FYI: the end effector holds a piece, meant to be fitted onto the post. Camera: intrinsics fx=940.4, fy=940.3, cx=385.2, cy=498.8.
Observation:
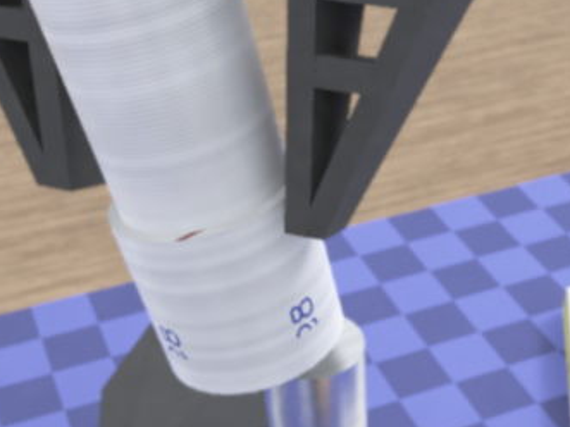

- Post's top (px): (311, 344)
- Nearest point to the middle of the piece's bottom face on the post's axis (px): (310, 330)
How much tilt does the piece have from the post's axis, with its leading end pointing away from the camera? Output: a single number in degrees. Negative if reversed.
-4.8
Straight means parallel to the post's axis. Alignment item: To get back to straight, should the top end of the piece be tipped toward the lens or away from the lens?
The top end should be tipped 4.8° toward the lens.
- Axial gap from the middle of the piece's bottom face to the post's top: 2.0 mm
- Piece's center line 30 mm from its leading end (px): (165, 73)
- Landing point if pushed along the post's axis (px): (259, 352)
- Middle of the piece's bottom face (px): (257, 338)
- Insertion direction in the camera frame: [0.00, 0.66, 0.75]
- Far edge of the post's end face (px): (307, 311)
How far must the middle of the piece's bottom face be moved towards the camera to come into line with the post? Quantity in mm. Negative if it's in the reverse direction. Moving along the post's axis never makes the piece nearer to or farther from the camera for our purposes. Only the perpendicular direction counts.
-0.7
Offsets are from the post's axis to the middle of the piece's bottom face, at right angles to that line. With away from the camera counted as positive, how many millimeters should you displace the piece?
0.7 mm
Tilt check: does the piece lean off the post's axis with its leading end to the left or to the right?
Right
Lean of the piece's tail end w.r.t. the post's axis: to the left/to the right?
Left
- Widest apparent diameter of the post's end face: 106 px
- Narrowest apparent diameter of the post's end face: 67 px
